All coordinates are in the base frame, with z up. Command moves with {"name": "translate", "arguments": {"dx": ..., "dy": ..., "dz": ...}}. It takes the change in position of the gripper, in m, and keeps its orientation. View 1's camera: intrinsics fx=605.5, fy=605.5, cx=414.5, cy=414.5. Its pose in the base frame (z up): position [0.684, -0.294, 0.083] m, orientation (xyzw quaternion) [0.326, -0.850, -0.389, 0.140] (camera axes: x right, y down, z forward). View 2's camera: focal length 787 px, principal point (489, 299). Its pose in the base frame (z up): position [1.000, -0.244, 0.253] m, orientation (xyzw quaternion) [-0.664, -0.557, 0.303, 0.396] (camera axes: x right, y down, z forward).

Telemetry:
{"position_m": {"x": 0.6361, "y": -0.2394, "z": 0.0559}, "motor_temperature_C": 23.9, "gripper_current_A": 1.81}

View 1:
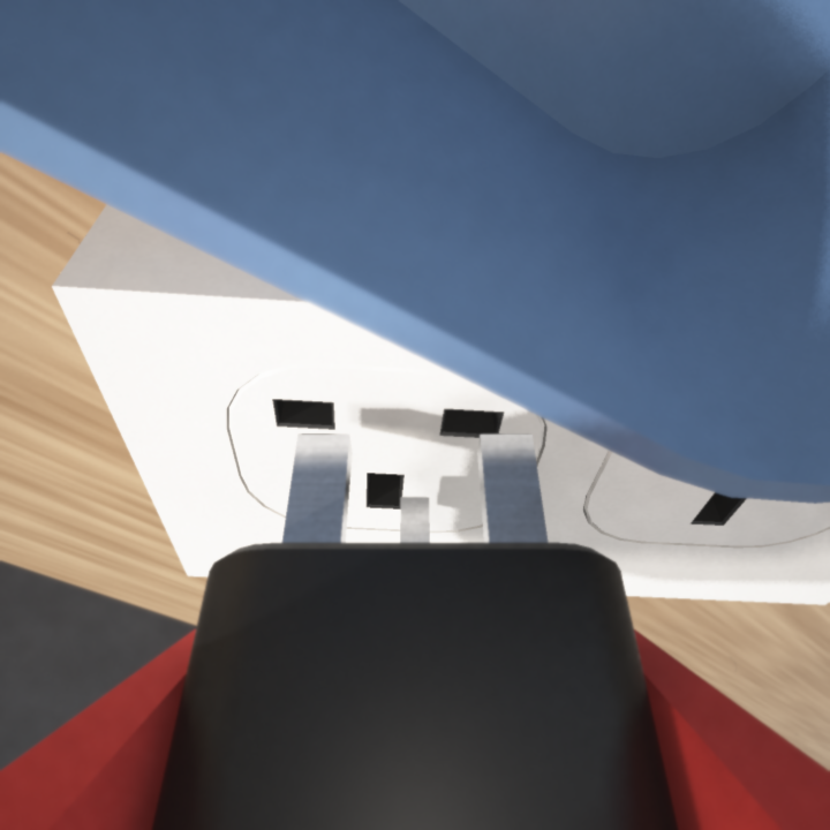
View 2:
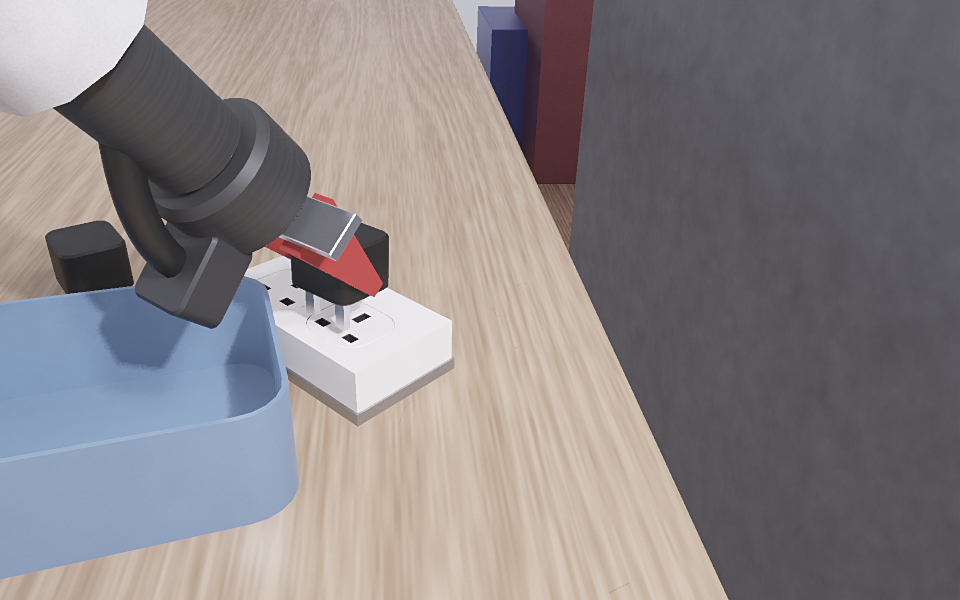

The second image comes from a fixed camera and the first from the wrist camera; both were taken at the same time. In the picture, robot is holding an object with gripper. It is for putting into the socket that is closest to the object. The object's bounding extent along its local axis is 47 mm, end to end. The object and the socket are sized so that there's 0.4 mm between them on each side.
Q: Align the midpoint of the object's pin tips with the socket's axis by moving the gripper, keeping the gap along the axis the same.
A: {"name": "translate", "arguments": {"dx": 0.0018, "dy": 0.0043, "dz": 0.0000}}
